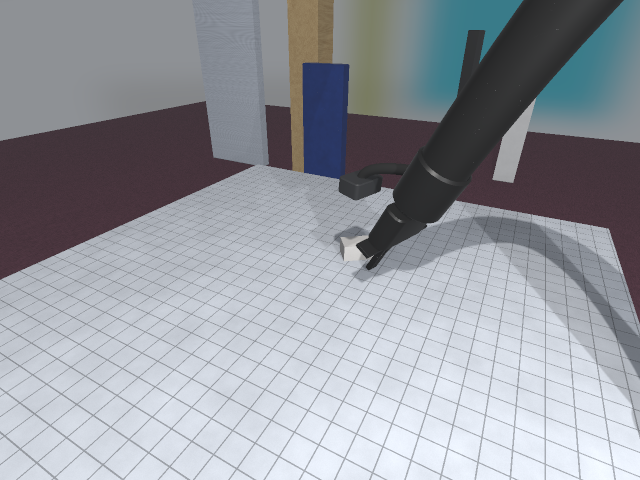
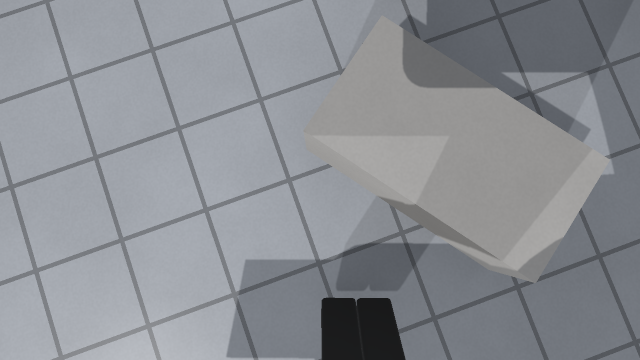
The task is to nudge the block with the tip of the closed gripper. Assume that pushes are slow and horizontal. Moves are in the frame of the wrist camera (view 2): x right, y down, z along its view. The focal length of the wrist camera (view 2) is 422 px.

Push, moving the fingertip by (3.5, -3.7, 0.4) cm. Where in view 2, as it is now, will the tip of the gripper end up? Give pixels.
(482, 172)

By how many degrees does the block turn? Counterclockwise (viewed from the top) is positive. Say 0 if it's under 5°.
42
